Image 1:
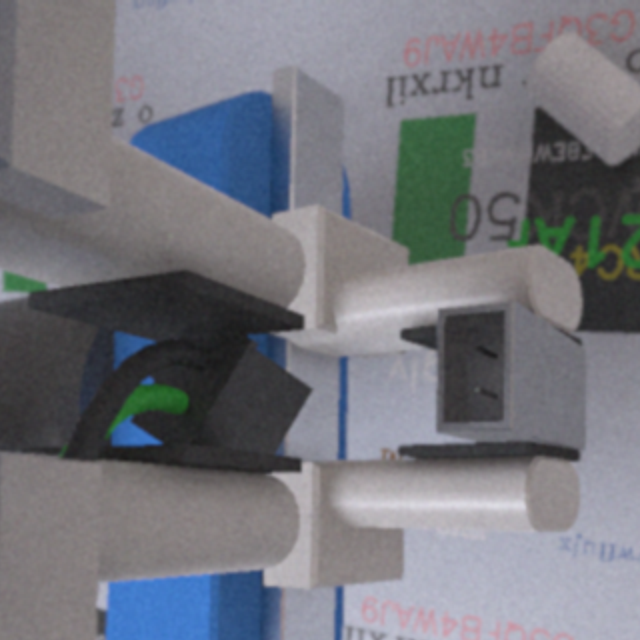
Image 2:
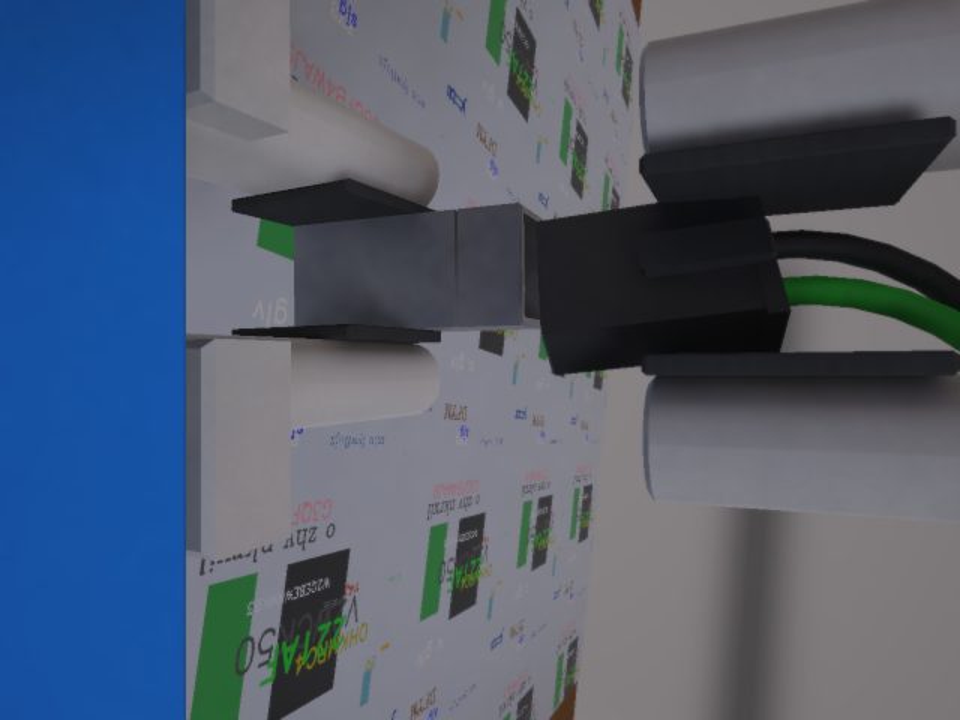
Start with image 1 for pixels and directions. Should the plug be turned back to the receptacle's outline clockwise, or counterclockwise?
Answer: counterclockwise
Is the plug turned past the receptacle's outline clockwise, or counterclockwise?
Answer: clockwise
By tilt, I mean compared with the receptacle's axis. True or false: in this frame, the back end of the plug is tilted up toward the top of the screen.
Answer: True
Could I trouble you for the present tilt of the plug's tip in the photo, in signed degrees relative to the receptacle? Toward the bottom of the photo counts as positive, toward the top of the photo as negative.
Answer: +8.5°
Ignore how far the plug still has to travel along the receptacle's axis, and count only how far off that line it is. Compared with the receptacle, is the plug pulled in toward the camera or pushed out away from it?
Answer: Pushed out
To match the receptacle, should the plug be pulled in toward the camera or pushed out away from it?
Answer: Pulled in
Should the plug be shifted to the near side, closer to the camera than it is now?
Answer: Yes
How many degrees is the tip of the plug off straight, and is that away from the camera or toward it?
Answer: 8.4°, away from the camera
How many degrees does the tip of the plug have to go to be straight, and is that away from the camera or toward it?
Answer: 8.4°, toward the camera
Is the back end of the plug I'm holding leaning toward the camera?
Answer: Yes.
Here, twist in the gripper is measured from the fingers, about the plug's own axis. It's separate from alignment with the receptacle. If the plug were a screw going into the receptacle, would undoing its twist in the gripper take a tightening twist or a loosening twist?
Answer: It would take a loosening twist of 29.6 degrees.
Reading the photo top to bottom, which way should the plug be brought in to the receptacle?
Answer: Toward the top
